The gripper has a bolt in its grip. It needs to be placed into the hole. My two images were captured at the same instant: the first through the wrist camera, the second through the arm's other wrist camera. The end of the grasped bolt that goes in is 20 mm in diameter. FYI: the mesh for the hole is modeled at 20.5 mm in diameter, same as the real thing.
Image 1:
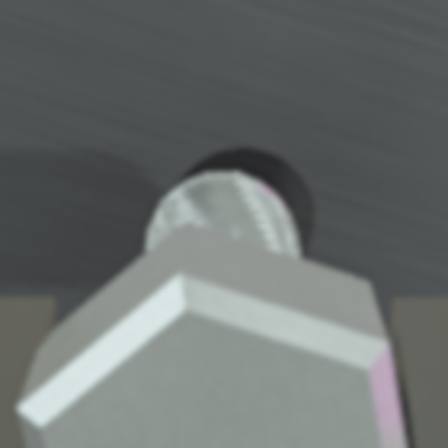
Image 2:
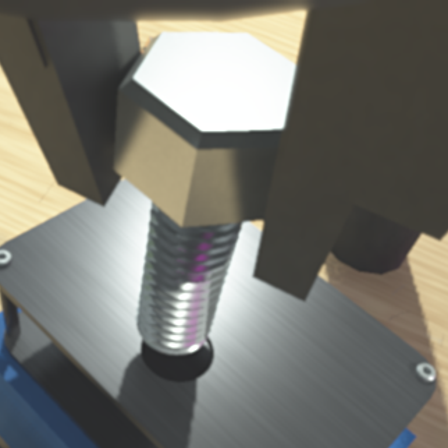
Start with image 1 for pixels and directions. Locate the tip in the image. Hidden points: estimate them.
[222, 242]
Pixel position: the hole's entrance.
[242, 219]
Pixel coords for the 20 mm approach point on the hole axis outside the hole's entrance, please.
[244, 263]
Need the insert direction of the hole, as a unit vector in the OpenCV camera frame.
[0.00, -0.30, 0.95]
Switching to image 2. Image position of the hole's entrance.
[177, 349]
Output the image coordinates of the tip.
[172, 324]
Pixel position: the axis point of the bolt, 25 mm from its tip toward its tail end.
[187, 259]
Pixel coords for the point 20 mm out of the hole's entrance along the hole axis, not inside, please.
[188, 304]
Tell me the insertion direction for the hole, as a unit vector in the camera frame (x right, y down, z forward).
[-0.14, 0.57, 0.81]
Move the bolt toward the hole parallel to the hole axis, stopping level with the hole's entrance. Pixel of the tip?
[168, 346]
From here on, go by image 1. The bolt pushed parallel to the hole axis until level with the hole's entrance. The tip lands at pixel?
[222, 222]
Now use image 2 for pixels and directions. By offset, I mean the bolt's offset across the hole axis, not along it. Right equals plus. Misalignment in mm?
-2.7 mm
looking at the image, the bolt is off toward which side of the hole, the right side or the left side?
the left side
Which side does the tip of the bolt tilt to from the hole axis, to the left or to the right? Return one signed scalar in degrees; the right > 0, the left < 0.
0.0
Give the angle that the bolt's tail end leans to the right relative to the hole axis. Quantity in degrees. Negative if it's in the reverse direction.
0.0
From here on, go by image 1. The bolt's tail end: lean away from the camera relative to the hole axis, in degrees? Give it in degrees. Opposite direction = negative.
0.0
